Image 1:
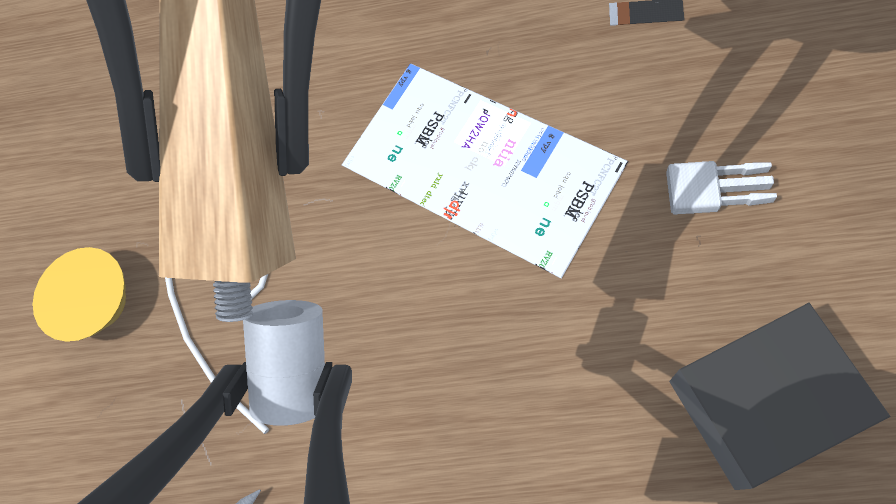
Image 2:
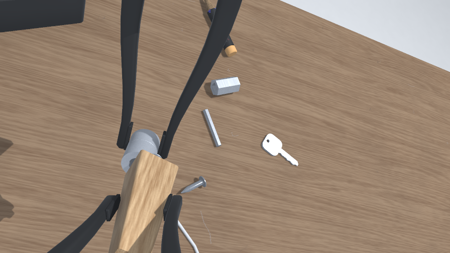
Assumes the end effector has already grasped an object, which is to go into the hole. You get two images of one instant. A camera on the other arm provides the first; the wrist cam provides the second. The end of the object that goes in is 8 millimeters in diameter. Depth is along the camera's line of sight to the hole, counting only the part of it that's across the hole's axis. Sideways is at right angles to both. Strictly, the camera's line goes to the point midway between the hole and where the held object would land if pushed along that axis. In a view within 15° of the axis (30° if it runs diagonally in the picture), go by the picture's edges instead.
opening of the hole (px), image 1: (283, 312)
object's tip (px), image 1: (234, 316)
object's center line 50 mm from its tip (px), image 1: (215, 79)
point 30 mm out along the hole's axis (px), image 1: (275, 182)
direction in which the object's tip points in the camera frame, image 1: [0.01, 0.97, 0.23]
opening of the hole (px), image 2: (137, 164)
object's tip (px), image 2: (154, 158)
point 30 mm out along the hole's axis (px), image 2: (124, 202)
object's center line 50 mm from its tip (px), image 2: (136, 229)
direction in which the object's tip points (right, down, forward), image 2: [0.00, -0.53, 0.85]
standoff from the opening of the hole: 2.1 mm
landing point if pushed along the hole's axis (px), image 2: (155, 156)
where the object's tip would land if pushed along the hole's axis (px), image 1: (235, 325)

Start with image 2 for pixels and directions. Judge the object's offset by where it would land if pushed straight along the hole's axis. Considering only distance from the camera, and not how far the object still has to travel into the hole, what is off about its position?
It is too close to the camera

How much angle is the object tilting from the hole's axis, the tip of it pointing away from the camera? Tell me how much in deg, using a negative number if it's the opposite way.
-1.0

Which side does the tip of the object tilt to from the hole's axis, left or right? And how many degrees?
left, 0.7 degrees

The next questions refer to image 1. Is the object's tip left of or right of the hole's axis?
left

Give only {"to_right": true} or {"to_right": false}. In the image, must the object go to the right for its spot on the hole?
{"to_right": true}
